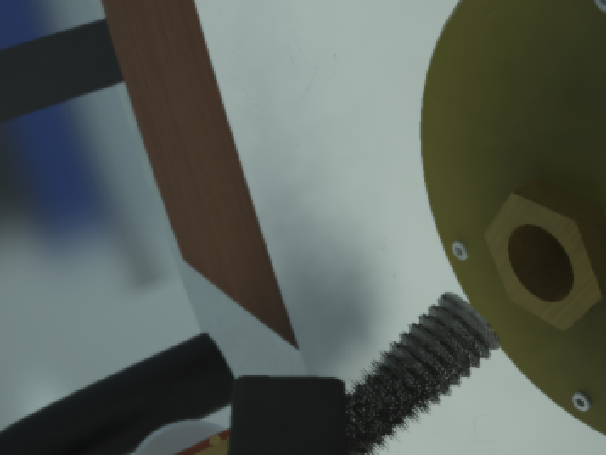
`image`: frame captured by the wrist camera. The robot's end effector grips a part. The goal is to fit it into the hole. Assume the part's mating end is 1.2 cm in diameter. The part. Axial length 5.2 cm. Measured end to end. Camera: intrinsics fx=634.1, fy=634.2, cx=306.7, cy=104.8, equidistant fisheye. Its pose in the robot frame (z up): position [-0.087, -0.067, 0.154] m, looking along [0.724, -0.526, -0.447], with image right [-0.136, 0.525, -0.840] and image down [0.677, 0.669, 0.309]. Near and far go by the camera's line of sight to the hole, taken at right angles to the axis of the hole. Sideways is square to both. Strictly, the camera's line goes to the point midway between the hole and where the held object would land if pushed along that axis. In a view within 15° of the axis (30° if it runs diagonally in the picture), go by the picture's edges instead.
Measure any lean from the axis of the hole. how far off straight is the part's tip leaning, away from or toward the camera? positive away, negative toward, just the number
-19°

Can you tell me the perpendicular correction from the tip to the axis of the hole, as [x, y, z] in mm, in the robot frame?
[-2.6, -0.7, 0.0]

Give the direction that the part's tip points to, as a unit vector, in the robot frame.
[-0.35, -0.13, -0.93]

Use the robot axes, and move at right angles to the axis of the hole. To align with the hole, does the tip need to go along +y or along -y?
-y

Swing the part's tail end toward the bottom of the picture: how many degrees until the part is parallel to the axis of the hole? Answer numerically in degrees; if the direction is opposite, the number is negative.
-11

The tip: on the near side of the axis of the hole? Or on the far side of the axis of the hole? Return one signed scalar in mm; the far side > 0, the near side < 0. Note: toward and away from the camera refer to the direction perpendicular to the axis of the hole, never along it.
2

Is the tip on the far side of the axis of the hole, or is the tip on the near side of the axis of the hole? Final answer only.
far side

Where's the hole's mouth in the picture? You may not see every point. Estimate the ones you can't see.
(539, 264)

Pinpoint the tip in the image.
(473, 318)

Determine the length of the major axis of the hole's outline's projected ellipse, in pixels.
86

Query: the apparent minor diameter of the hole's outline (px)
55

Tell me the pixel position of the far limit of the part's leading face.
(464, 321)

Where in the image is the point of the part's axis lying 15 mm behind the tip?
(396, 390)

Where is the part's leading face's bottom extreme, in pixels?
(500, 346)

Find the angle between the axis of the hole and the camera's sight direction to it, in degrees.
51

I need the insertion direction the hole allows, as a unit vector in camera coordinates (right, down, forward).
[0.84, -0.31, 0.45]

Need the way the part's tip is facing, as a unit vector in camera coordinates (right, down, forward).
[0.76, -0.61, 0.24]

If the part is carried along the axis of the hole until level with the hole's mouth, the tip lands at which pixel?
(535, 275)
